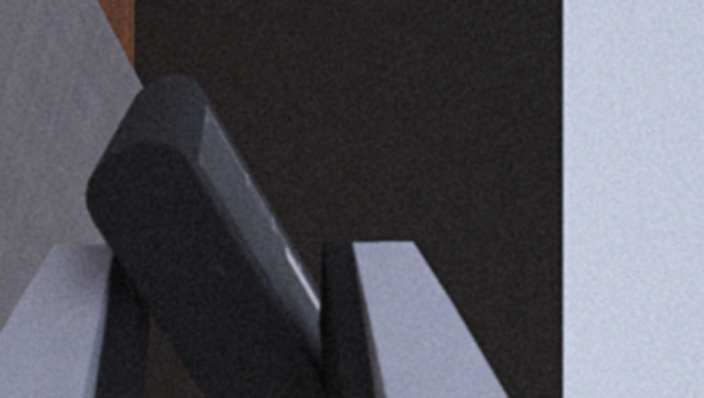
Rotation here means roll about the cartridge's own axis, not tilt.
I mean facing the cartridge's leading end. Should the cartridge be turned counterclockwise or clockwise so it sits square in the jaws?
Counterclockwise
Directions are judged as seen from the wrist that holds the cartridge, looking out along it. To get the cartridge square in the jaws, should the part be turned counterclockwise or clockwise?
Clockwise
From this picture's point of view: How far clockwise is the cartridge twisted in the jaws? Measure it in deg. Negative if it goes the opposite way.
-30
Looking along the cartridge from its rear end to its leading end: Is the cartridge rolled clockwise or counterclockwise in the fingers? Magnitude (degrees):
30° counterclockwise
